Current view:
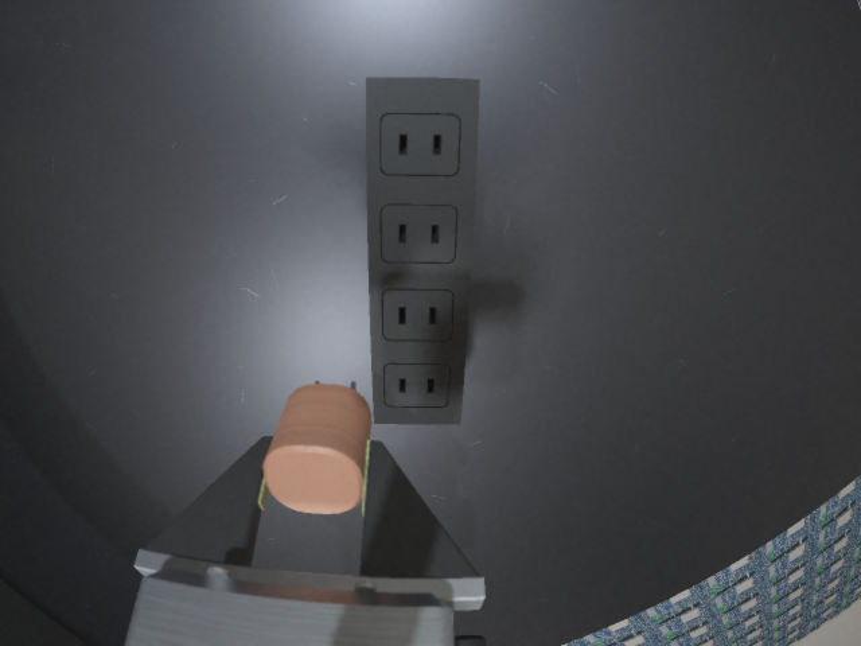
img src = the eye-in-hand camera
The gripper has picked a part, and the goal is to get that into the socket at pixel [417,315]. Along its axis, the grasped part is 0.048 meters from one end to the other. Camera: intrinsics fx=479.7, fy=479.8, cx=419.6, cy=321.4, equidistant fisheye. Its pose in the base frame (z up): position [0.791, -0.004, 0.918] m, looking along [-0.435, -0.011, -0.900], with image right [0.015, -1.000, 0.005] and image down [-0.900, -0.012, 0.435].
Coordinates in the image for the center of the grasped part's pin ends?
(336, 388)

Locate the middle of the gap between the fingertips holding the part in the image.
(321, 442)

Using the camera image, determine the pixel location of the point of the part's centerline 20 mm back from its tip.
(327, 423)

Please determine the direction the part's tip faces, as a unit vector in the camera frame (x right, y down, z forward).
[-0.01, -0.44, 0.90]

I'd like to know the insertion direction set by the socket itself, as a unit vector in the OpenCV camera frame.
[-0.01, -0.44, 0.90]

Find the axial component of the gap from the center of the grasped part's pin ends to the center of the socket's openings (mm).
42.6

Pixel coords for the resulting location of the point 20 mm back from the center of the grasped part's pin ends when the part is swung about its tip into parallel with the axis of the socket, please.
(327, 423)

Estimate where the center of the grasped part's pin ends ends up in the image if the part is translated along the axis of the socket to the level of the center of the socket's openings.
(350, 332)

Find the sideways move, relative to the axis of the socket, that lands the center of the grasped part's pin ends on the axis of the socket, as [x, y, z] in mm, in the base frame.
[8.4, -28.4, 0.0]

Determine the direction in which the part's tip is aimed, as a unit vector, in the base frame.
[0.00, 0.00, -1.00]

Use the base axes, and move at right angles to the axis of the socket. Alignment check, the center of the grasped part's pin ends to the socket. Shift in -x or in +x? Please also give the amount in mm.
8.4 mm +x

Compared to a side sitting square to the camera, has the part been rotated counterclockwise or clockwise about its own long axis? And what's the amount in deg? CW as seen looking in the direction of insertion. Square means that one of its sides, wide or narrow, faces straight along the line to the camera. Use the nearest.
16° counterclockwise

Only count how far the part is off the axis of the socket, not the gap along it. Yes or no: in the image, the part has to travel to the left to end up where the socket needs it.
No

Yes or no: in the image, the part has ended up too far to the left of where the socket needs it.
Yes

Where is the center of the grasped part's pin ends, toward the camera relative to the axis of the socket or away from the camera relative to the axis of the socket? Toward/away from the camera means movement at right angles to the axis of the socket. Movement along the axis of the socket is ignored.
Away

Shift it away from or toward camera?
Toward
